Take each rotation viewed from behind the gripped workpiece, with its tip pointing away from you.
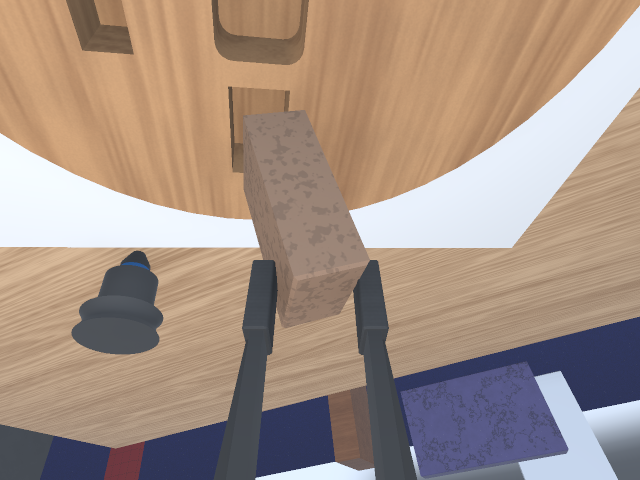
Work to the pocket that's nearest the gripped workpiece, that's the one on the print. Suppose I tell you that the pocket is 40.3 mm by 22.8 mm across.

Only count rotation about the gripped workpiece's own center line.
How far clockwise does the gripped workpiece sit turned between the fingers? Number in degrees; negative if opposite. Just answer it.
+9
